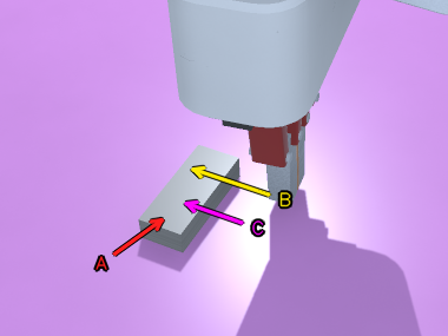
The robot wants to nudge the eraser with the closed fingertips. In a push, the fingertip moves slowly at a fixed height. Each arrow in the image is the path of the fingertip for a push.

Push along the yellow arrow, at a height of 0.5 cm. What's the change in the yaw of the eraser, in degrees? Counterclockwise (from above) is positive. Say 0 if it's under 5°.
44
